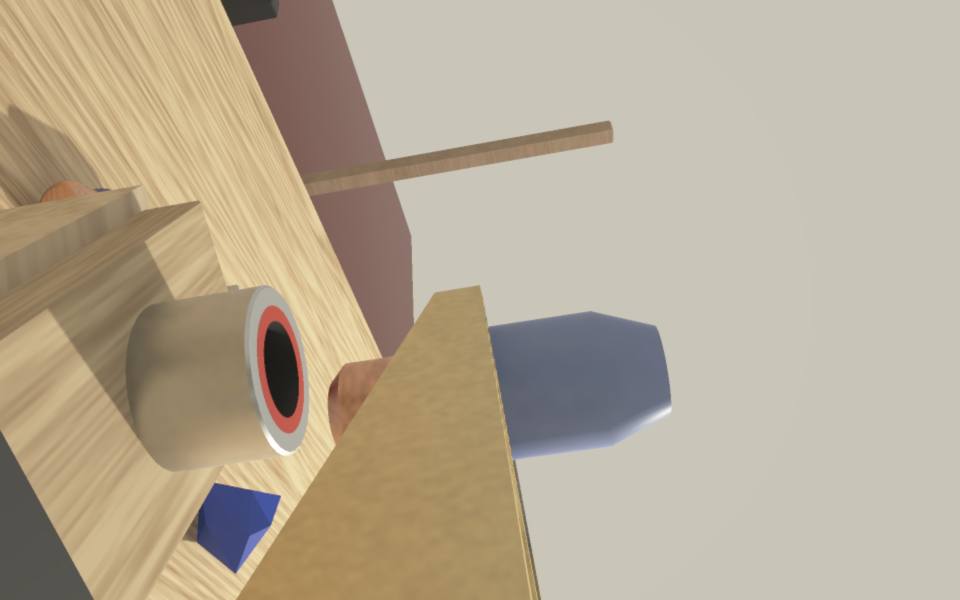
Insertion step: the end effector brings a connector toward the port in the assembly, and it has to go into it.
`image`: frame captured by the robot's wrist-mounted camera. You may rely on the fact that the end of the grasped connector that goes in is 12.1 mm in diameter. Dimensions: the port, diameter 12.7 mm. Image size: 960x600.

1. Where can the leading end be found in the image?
(338, 415)
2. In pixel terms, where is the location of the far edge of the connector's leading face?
(348, 412)
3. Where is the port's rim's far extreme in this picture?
(297, 368)
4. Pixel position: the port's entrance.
(282, 369)
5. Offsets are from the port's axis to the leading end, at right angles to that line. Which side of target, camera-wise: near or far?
Near.
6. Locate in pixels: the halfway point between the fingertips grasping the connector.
(477, 384)
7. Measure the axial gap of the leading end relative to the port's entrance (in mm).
9
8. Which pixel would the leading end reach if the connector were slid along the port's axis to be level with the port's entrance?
(270, 426)
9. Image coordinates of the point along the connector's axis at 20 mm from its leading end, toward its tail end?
(504, 391)
